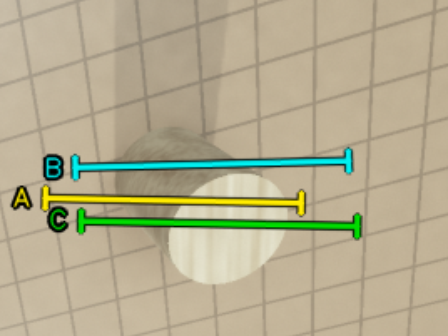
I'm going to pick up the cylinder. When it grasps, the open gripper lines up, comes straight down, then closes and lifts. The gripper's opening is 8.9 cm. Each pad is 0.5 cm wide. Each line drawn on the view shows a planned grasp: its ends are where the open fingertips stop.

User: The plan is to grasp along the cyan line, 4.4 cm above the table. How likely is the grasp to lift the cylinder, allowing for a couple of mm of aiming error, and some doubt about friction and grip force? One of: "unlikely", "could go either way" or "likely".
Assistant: unlikely
